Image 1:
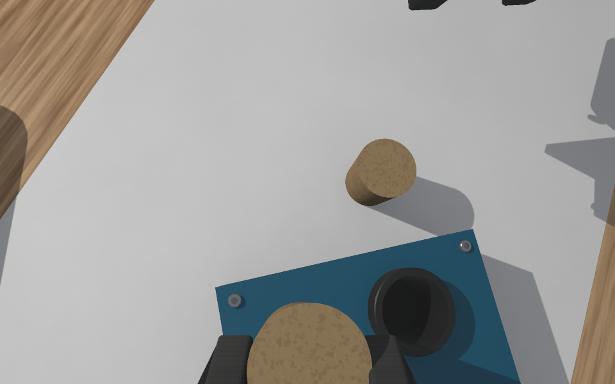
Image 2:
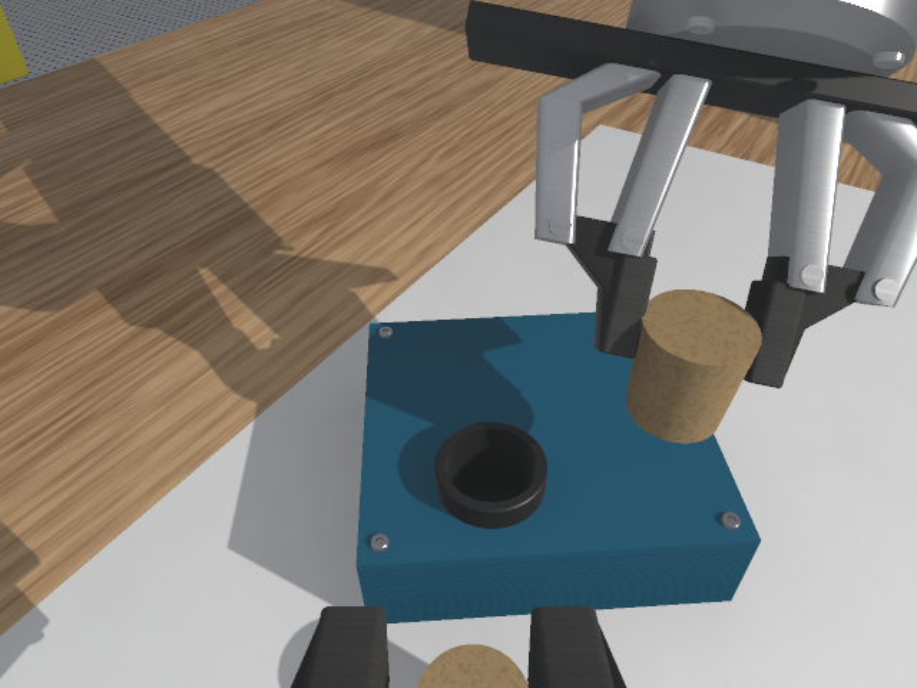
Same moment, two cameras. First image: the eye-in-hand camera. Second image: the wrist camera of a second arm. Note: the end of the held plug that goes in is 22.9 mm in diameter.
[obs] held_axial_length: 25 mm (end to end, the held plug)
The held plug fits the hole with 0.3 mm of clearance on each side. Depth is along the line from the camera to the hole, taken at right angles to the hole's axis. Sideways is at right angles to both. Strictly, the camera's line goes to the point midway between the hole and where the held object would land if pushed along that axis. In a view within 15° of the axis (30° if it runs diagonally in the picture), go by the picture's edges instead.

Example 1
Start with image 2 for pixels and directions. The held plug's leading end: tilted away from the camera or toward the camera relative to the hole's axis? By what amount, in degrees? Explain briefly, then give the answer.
Leading end at (672, 407)
20 mm back along its center line: (694, 343)
If it were straight, that would be at (690, 342)
The difference has a component of 0.2 px toward the camera
At about 3.05 px/mm, that's 0.2 / 3.05 = 0.1 mm
Its rear end leans asin(0.1 / 20) = 0° that way
Final answer: 0°
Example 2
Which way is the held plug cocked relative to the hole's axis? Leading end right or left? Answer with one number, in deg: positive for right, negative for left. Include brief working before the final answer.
Leading end at (672, 407)
20 mm back along its center line: (694, 343)
If it were straight, that would be at (690, 342)
The difference has a component of 4.2 px right
At about 4.91 px/mm, that's 4.2 / 4.91 = 0.9 mm
Its rear end leans asin(0.9 / 20) = 3° that way, so its leading end points left
Final answer: -3
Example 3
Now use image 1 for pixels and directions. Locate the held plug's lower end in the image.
(300, 345)
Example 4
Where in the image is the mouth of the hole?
(415, 311)
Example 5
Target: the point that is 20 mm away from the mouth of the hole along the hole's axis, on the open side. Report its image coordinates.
(446, 317)
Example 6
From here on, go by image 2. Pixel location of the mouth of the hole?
(491, 463)
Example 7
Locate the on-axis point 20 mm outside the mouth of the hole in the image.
(492, 409)
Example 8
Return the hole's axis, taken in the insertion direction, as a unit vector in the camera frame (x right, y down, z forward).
[0.01, 0.75, 0.66]
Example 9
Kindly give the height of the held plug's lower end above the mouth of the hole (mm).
20.9
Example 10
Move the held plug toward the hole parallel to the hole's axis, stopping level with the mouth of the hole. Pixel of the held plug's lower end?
(656, 463)
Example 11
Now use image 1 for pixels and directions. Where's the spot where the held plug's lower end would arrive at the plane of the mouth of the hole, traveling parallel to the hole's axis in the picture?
(292, 333)
